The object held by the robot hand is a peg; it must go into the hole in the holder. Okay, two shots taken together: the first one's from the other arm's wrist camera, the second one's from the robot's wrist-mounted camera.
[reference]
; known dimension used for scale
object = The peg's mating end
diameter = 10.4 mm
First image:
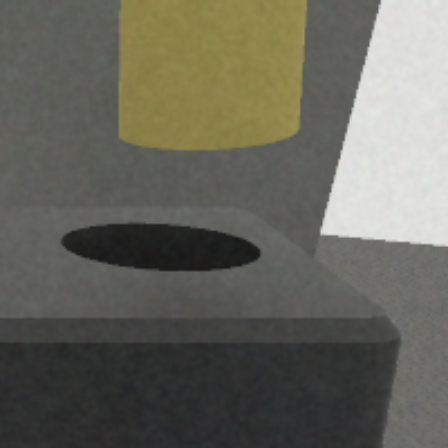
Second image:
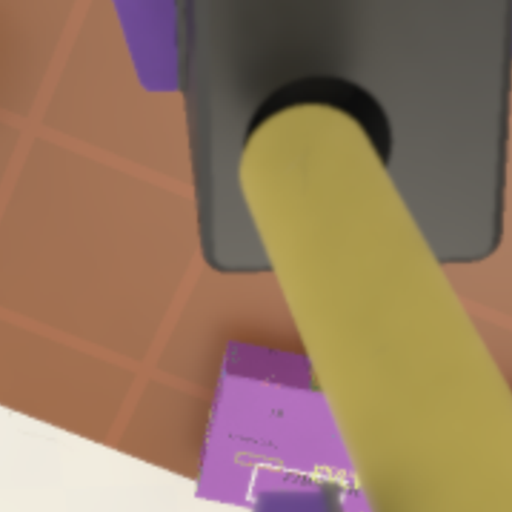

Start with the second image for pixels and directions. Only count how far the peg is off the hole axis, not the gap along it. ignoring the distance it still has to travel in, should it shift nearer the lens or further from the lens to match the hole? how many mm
further from the lens, 2 mm
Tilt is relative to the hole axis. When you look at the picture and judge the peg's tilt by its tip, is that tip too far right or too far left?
The tip is too far left.
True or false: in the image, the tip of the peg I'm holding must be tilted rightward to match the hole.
True
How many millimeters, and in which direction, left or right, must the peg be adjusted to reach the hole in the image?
1 mm, right
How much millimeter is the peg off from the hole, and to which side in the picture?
1 mm to the left
